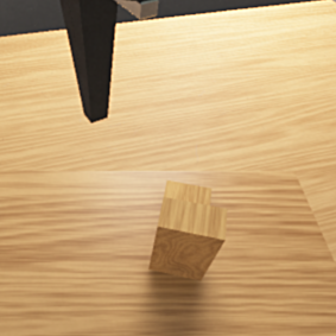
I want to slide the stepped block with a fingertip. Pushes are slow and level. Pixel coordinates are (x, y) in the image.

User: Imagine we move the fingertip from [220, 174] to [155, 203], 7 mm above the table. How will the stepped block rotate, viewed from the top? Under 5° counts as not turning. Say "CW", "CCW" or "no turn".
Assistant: CCW
